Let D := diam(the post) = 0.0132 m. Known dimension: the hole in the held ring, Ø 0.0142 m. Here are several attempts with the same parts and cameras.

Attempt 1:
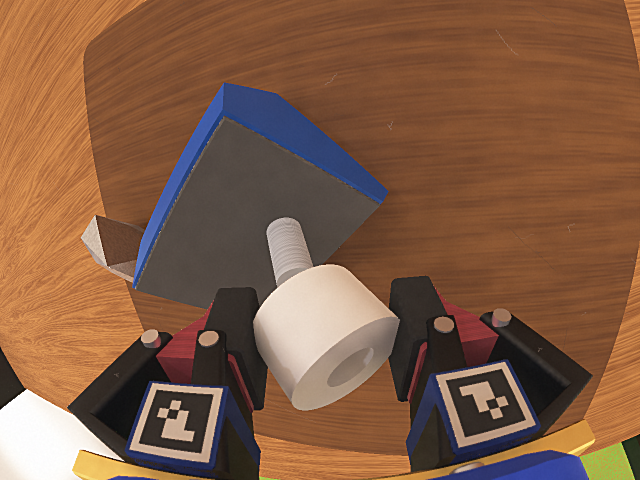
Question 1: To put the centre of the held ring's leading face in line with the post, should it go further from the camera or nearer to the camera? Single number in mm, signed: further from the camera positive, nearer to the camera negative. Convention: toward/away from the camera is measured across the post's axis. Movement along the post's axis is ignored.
+6.6

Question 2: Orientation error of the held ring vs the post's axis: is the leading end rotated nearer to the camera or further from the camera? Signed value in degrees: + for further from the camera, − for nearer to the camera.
+4

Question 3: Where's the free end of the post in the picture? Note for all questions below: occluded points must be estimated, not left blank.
[296, 281]

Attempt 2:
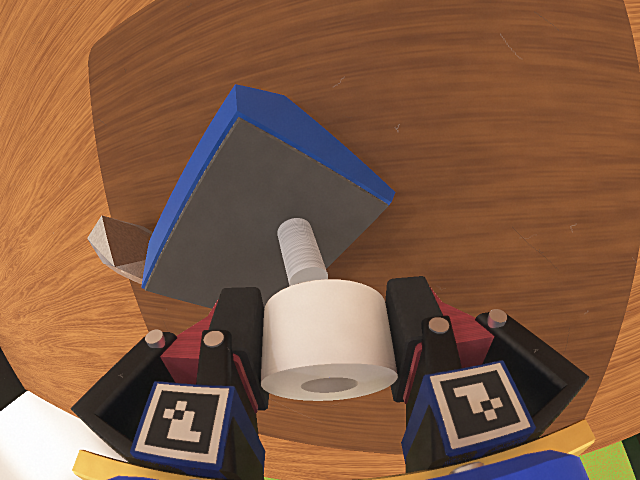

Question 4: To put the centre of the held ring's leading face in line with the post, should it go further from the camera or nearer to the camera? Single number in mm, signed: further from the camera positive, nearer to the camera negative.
+7.8

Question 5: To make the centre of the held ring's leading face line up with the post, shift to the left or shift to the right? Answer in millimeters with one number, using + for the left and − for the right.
+1.8

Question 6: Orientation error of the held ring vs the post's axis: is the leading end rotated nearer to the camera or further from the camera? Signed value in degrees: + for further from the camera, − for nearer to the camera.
-2

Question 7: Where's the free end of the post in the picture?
[308, 280]

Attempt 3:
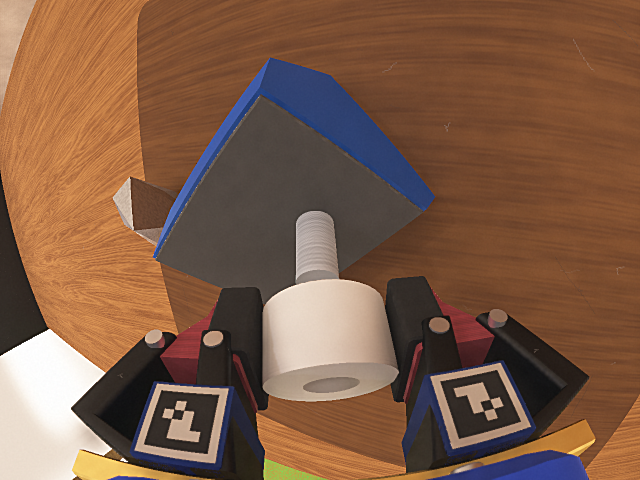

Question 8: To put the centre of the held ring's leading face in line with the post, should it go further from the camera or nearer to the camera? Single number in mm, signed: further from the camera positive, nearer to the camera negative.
+1.7

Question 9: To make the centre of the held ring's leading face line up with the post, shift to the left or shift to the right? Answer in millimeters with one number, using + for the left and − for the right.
+1.2

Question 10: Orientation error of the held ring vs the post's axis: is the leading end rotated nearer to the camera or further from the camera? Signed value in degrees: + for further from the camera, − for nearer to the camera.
0

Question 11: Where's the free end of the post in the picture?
[317, 282]

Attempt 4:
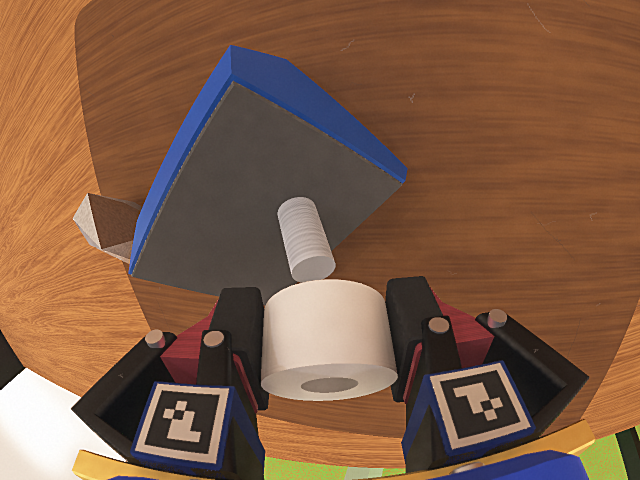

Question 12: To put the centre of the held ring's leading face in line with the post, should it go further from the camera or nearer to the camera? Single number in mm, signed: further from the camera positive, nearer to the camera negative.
-2.6

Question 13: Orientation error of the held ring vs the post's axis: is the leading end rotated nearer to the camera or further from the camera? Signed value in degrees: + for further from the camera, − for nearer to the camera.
+4

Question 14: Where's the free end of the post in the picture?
[313, 270]

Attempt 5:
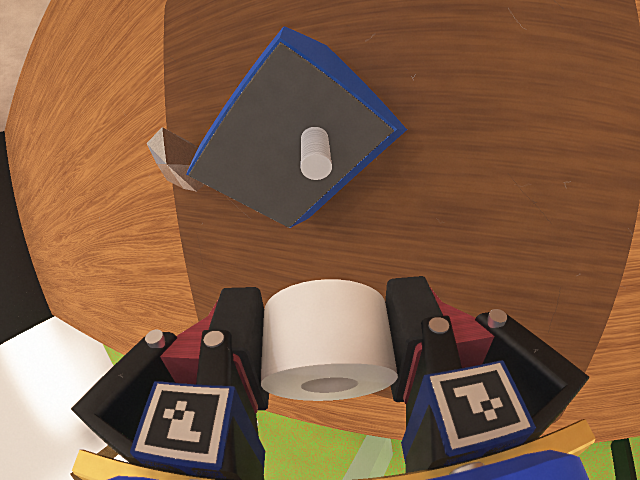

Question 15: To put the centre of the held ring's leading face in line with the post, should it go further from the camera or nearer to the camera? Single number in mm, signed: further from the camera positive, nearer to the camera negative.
0.0

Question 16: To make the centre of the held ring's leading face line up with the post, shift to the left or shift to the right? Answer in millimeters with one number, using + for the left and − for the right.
0.0

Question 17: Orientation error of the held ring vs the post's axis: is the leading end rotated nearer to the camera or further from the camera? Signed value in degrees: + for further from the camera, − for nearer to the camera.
0

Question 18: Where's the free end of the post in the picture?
[316, 167]

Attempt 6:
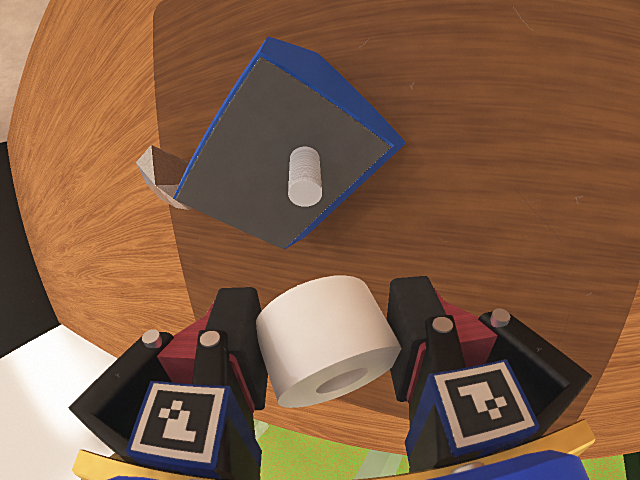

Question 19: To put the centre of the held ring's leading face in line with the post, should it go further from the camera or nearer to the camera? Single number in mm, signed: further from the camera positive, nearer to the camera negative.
+1.4

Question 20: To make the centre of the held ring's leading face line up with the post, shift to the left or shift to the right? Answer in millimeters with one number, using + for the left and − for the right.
+1.5

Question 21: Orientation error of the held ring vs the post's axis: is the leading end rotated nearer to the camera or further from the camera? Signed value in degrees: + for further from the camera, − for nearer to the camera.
0

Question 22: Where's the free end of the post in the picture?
[305, 194]

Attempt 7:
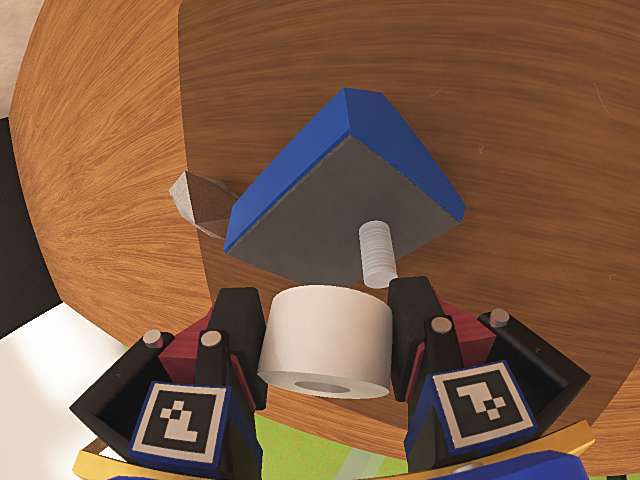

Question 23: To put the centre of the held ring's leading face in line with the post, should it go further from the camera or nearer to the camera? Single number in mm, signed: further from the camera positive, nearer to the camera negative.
+27.7

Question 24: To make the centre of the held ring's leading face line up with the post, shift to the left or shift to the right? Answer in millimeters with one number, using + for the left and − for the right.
-16.5

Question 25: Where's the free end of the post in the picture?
[380, 280]

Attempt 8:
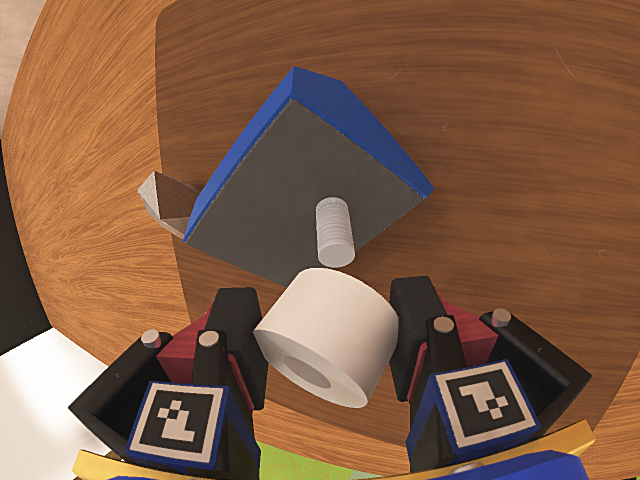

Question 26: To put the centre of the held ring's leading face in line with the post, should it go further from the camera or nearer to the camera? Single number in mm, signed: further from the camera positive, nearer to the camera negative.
+10.3

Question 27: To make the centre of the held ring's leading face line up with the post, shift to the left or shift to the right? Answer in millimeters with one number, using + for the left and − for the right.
+1.1

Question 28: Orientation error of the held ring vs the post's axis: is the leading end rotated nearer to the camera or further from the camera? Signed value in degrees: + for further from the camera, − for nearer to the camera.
+5

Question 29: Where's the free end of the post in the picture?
[336, 256]
